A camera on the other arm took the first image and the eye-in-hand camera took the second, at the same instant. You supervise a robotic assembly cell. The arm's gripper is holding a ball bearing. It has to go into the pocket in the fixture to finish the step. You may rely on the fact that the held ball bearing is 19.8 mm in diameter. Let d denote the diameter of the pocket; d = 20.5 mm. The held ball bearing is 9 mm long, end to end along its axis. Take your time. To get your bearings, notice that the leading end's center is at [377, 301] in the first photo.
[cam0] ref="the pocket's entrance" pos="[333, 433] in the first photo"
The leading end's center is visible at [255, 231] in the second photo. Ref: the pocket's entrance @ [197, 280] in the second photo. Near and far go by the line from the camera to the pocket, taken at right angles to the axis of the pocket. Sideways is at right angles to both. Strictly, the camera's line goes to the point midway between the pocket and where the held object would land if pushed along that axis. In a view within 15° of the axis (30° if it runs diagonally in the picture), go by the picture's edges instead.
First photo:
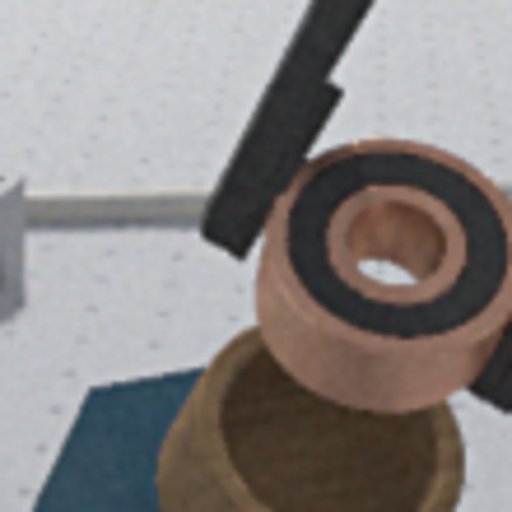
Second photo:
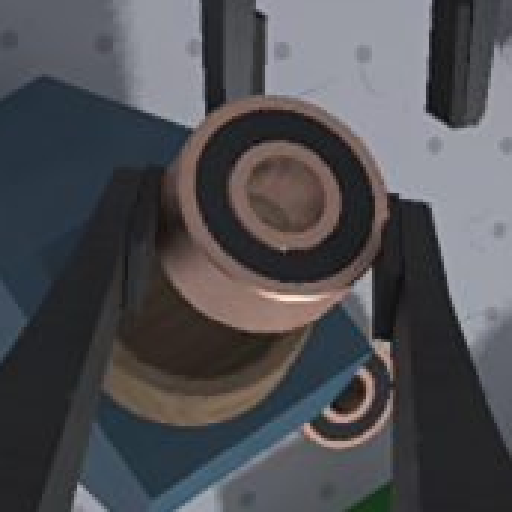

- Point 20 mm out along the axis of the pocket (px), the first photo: [421, 319]
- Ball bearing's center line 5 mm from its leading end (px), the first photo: [388, 268]
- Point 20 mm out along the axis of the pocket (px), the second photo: [217, 220]
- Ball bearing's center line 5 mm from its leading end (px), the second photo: [272, 210]
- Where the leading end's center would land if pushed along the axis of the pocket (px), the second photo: [231, 288]
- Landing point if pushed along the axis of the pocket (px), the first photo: [298, 413]

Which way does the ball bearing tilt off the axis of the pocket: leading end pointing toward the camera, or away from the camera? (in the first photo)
Away

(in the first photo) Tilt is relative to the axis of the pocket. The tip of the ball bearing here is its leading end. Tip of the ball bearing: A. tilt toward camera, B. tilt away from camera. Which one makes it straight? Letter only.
A

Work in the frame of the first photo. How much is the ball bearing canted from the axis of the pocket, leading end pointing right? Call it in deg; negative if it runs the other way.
+9

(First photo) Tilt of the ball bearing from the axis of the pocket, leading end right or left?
Right

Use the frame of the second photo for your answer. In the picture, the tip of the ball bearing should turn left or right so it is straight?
right

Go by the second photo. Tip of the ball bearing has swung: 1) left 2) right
1
